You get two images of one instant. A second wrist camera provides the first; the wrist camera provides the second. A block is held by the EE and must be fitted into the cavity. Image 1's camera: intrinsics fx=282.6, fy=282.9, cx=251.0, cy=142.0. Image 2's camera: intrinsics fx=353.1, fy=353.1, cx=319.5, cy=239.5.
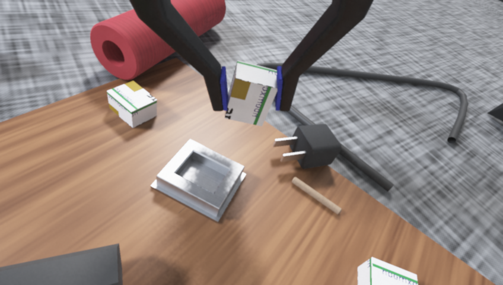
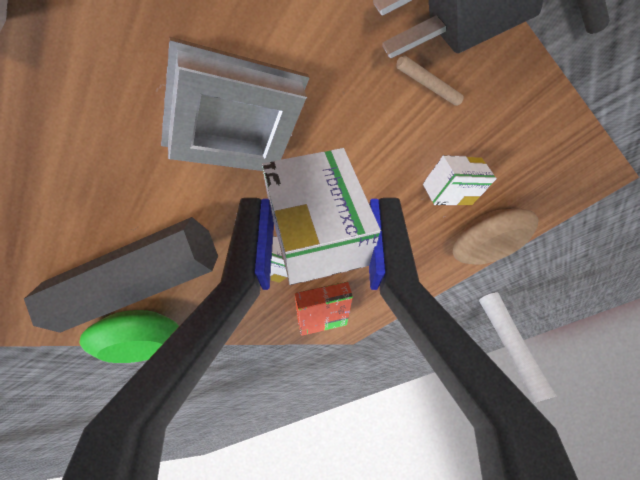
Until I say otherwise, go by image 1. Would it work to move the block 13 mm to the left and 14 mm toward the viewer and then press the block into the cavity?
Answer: No. Twist the block 23 deg clockwise, as seen from its back end. Then make that move, and push it straight in.

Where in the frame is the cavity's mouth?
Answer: (203, 170)

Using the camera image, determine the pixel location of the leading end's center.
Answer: (243, 112)

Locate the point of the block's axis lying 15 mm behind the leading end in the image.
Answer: (252, 89)

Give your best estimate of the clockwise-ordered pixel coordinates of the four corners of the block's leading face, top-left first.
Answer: (226, 99), (261, 107), (262, 126), (224, 118)

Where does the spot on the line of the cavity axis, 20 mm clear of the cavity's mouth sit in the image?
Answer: (207, 146)

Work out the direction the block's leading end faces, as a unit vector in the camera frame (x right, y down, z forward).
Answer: [-0.27, 0.65, 0.71]

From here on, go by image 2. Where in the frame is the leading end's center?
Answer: (304, 176)

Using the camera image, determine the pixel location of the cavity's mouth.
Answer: (235, 129)

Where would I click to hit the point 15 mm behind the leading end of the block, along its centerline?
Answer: (321, 226)

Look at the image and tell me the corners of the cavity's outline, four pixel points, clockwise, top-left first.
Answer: (201, 96), (279, 112), (263, 157), (193, 146)

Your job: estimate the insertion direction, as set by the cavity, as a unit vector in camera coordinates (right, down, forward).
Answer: [-0.24, -0.81, 0.53]

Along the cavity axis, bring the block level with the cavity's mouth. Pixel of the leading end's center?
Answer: (278, 89)

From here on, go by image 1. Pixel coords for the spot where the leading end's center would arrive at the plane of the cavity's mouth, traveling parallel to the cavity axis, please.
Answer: (230, 158)
